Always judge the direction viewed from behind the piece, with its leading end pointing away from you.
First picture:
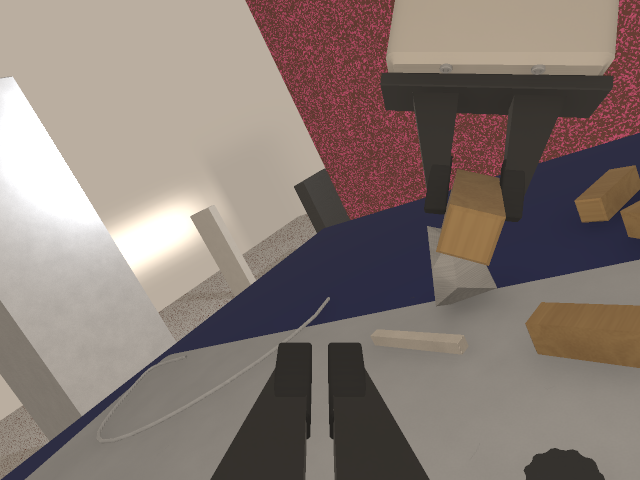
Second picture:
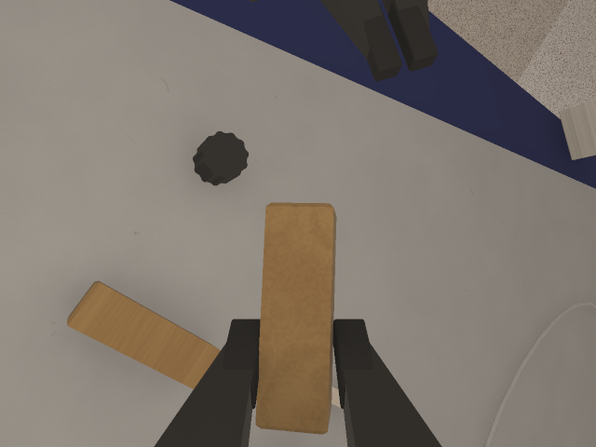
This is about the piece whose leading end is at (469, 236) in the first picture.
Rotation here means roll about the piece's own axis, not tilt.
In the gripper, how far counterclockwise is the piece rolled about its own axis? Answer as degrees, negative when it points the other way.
8
